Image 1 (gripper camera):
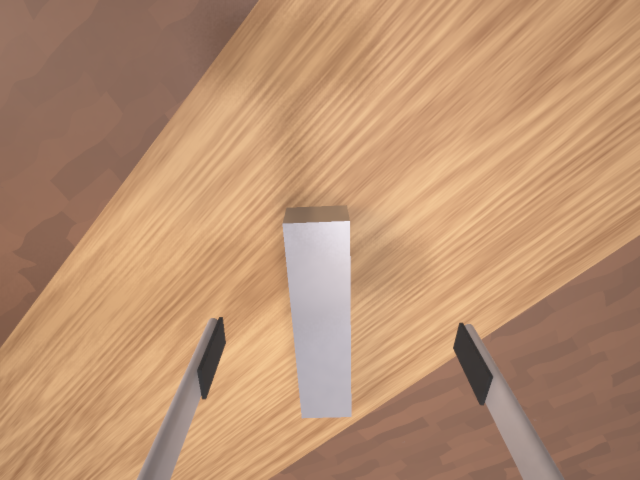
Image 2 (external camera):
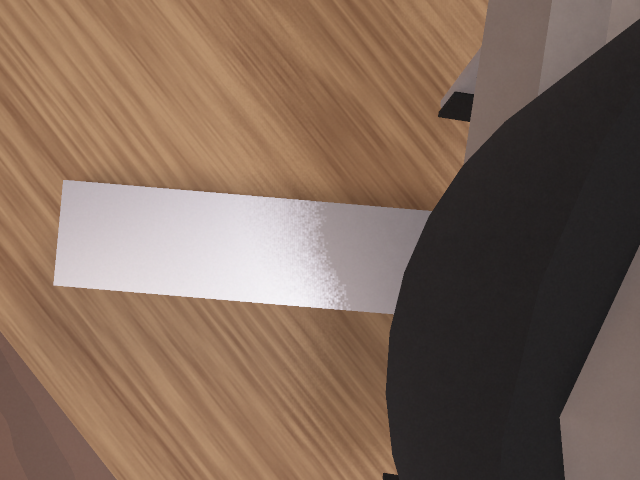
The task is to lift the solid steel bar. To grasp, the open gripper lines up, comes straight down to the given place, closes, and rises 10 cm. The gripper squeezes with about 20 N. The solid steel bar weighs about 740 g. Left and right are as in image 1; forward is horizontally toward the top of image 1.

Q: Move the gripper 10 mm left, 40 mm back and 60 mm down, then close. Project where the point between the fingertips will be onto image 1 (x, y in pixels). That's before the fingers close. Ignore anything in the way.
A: (316, 316)

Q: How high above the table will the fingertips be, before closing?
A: 8 mm

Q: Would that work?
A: Yes

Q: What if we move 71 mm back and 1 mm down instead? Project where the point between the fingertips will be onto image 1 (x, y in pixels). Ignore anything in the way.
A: (336, 446)

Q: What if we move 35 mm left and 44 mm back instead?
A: (260, 410)
